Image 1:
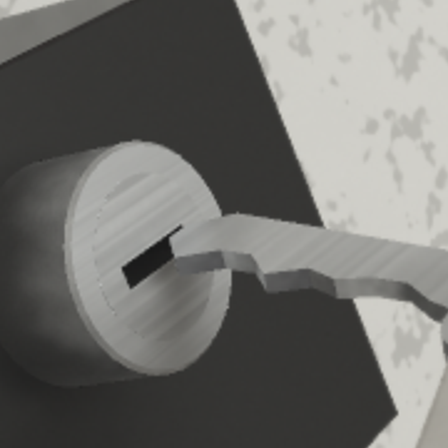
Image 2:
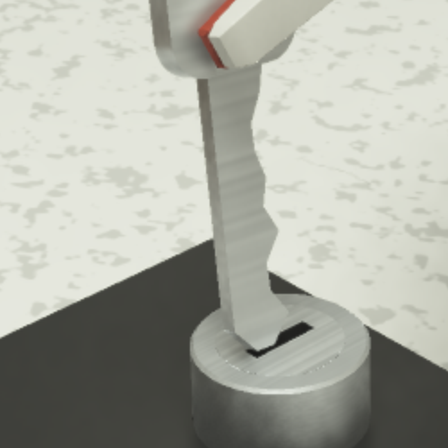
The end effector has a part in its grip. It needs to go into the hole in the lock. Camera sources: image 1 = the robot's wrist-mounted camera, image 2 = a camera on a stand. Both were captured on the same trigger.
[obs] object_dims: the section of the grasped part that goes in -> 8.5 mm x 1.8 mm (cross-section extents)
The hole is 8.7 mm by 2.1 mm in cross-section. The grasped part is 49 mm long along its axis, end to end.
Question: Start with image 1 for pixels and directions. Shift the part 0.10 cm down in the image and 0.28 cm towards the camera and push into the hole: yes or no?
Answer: No. Swing the part's rear end 16 degrees up in the image and 2 degrees away from the camera, pivoting on its leading end. Twist it 3 degrees clockwise, as seen from its rear end. Then make that move, and slide it straight in.

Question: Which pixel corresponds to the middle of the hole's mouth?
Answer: (156, 256)

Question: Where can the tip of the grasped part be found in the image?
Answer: (181, 240)

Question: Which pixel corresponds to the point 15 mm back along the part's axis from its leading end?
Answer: (318, 265)

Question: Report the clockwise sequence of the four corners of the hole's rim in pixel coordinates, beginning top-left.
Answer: (120, 267), (181, 223), (190, 245), (129, 290)

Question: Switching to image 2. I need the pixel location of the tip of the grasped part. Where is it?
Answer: (260, 346)

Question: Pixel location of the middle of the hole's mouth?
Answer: (280, 339)

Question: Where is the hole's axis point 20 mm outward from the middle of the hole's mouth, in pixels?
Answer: (275, 183)

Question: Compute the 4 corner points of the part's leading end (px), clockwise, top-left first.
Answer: (246, 348), (262, 341), (274, 344), (257, 350)

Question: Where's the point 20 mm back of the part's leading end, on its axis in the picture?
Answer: (241, 170)

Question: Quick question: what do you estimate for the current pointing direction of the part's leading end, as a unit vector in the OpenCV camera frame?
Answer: [0.09, 0.97, 0.21]

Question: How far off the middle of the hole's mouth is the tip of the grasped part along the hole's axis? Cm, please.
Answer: 0.05 cm

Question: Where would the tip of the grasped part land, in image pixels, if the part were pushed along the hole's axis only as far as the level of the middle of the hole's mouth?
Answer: (260, 350)

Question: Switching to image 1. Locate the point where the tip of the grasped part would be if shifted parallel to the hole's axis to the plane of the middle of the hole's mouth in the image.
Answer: (176, 240)
